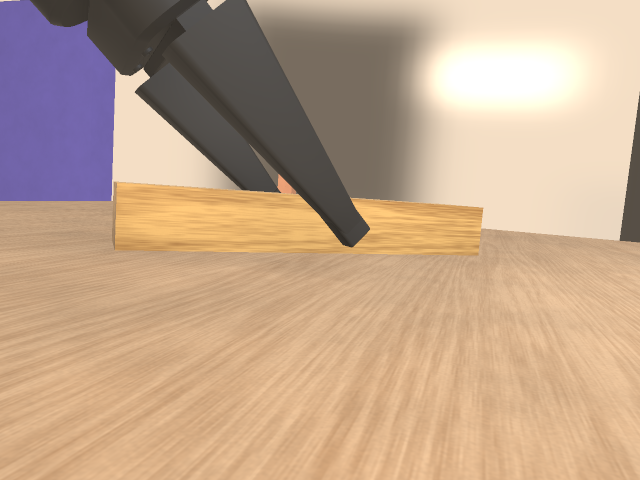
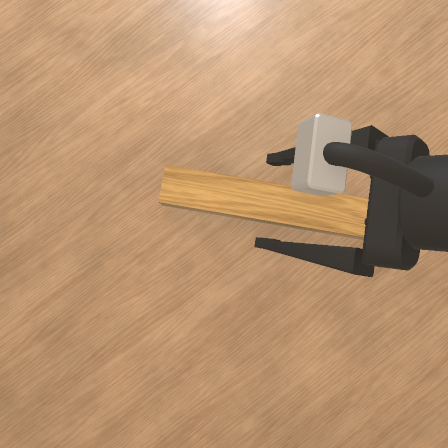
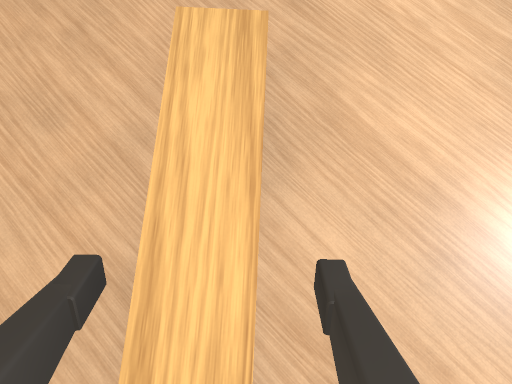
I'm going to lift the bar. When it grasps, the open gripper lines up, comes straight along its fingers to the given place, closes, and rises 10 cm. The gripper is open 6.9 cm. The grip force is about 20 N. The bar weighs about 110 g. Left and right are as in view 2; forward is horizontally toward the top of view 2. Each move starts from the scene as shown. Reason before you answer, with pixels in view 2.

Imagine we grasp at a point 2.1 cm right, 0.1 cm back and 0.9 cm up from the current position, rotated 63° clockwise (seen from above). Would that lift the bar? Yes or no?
Open fingertips: (252, 213) and (324, 189)
Their height above the table: 2.0 cm
Way in: a finger hits the bar at (333, 203).
Answer: No

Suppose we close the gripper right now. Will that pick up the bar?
Open fingertips: (259, 237) and (269, 164)
Their height above the table: 1.1 cm
Way in: clear.
The fingers overlap it by 2.8 cm from their tips.
Width at the pads: 3.4 cm
Once gripped, the pads press on it head-on.
Weight: about 110 g
Center of mass: (266, 203)
The pads can hold that.
Answer: Yes

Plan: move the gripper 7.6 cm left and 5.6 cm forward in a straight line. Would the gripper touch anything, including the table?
Path of the gripper's tip: (264, 201) to (183, 141)
Height above the table: 1.1 cm to 1.1 cm
After 3.3 cm, a finger hits the bar at (250, 218).
Answer: Yes

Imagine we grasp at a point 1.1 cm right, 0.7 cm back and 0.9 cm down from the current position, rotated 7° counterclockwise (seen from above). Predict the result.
Open fingertips: (275, 246) and (275, 174)
Their height above the table: 0.2 cm
Way in: a finger hits the table at (280, 255).
Answer: A finger hits the table on the way in.

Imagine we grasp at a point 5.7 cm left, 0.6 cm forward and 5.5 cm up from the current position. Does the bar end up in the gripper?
Open fingertips: (194, 227) and (206, 144)
Their height above the table: 6.6 cm
Way in: clear.
Between the pads: nothing. They close 4.9 cm short of it.
Answer: No

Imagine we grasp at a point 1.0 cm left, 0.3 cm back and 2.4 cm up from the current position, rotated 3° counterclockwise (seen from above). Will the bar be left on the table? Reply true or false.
Open fingertips: (251, 240) and (259, 162)
Their height above the table: 3.5 cm
Way in: clear.
Between the pads: nothing. They close 0.6 cm short of it.
Answer: true

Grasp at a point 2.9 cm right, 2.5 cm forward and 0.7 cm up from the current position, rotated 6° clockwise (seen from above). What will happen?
Open fingertips: (288, 209) and (306, 137)
Their height above the table: 1.8 cm
Way in: a finger hits the bar at (308, 214).
Answer: A finger hits the bar on the way in.
